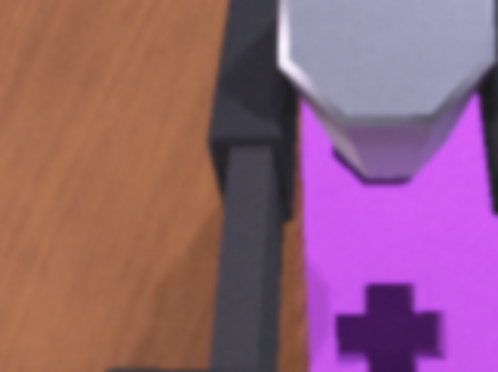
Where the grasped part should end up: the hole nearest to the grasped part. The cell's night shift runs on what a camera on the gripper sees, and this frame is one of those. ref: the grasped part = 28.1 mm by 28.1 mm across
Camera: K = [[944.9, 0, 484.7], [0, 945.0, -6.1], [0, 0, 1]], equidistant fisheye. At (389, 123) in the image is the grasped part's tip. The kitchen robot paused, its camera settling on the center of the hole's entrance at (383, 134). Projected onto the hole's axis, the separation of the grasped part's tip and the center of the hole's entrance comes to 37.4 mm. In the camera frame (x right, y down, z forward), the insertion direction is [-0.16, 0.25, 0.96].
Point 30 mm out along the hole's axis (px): (390, 122)
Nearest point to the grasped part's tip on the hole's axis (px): (392, 119)
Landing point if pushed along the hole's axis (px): (381, 137)
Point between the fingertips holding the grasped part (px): (386, 12)
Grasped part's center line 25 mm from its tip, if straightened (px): (396, 110)

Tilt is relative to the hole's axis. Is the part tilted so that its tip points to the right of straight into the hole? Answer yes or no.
yes
